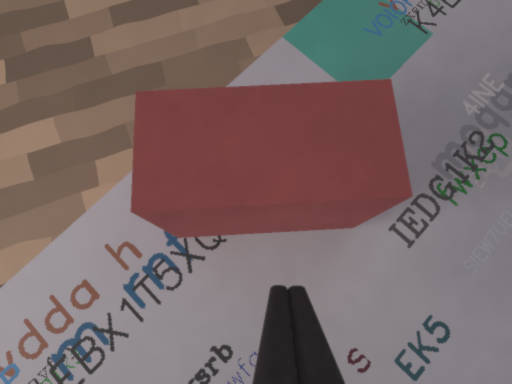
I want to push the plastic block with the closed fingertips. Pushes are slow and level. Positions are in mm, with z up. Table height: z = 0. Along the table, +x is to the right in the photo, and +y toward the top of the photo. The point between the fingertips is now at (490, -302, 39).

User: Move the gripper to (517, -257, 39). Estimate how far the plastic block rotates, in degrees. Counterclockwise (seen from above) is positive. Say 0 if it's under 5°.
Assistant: 24

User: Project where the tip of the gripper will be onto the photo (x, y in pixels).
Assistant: (361, 168)

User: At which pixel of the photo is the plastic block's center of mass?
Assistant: (265, 172)

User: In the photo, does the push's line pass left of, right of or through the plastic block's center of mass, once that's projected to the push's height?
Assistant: Right of it

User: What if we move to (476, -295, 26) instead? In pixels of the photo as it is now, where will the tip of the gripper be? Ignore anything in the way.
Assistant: (244, 279)

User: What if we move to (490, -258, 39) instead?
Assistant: (283, 169)

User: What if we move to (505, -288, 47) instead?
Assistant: (336, 254)

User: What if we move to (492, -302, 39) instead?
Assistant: (293, 302)

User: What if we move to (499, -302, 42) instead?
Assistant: (315, 302)

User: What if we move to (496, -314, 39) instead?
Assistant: (307, 342)
